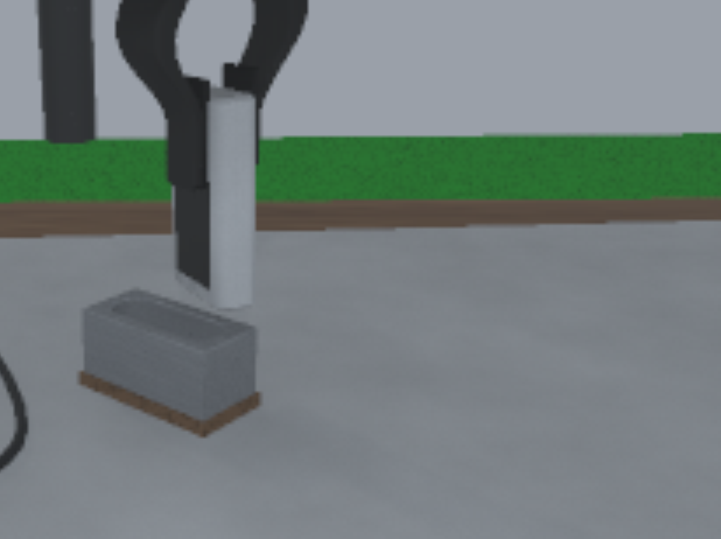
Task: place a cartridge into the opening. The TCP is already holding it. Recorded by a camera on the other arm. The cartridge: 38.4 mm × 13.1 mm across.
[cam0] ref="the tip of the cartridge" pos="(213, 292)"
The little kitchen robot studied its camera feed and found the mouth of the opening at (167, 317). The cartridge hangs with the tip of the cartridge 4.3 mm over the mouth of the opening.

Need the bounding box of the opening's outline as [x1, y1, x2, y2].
[112, 298, 224, 338]
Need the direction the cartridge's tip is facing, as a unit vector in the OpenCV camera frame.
[0.04, 0.93, 0.37]
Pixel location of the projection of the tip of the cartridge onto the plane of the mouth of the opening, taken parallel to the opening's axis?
(212, 305)
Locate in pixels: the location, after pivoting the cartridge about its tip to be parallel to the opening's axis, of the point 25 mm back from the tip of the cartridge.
(214, 213)
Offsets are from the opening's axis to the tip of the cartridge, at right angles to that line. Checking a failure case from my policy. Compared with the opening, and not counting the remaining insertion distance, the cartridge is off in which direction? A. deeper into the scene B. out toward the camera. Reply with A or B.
A
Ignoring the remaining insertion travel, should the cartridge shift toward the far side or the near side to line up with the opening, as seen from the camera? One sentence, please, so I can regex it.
It should shift toward the near side.
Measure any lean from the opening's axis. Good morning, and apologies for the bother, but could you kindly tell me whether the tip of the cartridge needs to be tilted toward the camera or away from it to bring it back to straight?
Away
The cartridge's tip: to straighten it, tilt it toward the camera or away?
Away, by 3°.
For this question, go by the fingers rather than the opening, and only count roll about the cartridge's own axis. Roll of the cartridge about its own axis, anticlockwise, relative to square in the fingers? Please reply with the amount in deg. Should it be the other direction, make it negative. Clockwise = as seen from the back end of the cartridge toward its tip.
-27
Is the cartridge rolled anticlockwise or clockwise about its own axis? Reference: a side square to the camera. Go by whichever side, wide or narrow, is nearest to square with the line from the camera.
anticlockwise
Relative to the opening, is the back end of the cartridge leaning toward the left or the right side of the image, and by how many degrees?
Toward the left side, 2 degrees
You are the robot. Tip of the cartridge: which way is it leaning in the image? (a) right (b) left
a
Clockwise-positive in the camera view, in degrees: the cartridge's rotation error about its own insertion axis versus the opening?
25°
